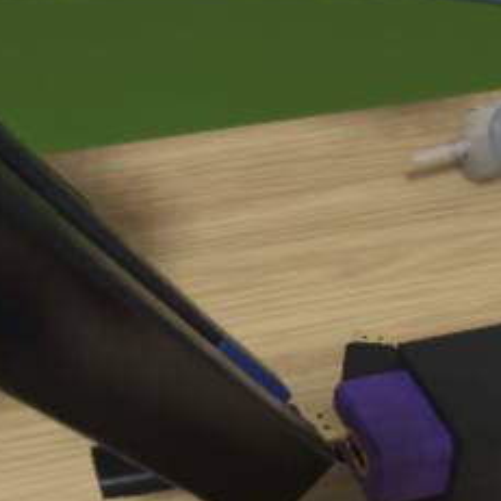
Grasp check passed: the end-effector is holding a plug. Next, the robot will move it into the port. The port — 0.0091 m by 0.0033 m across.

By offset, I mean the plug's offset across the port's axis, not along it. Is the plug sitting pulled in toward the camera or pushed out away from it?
Pushed out away from the camera, 2.8 mm.
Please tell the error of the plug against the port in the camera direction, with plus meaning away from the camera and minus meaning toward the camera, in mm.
+2.8 mm
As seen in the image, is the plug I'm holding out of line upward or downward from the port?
upward
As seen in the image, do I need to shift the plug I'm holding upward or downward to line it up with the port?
downward
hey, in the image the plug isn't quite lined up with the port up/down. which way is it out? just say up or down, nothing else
up
